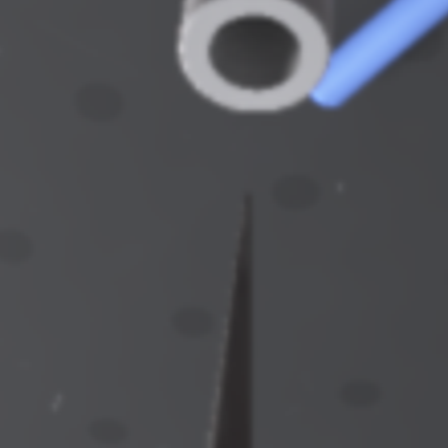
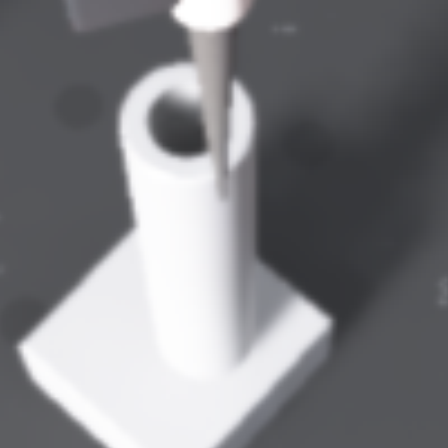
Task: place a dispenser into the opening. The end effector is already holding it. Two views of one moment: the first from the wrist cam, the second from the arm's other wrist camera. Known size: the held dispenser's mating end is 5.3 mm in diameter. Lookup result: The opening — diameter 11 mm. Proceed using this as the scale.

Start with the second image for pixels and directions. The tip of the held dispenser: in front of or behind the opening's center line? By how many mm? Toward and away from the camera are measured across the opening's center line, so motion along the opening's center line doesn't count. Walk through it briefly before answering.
The second image: tip at (221, 196), opening at (187, 120)
The first image: tip at (248, 197), opening at (255, 53)
Let g be the gap along the axis, d the offset away from the second image's camera, and s the offset to the right in the second image
s ≈ 3.6 mm
In the second image it looks -9.6 mm out along the axis: 0.45 g + 0.9 d - 0.02 s = -9.6
In the first image it looks 17.2 mm out along the axis: 0.57 g - 0.81 d + 0.16 s = 17.2
Solving: g = 8.3 mm, d = -14.7 mm
=> 14.7 mm in front

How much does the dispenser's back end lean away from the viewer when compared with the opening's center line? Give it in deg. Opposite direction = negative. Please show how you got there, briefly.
If it were straight, the dispenser would be seen about 24° from end-on
It's seen about 24° from end-on
Its back end leans 24 - 24 = 0°
=> 0

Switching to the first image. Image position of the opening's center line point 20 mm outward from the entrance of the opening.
(246, 159)

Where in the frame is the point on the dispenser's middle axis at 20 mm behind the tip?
(240, 314)

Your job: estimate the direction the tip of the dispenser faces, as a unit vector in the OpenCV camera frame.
[0.04, -0.82, 0.58]

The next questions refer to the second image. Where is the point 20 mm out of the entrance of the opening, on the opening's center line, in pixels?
(181, 46)

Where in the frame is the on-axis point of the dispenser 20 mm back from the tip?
(217, 124)

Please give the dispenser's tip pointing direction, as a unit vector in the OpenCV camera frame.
[0.03, 0.39, 0.92]

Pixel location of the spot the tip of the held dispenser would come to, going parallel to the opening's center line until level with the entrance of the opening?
(223, 222)

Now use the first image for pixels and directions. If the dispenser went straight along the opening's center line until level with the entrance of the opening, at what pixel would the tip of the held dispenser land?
(252, 154)
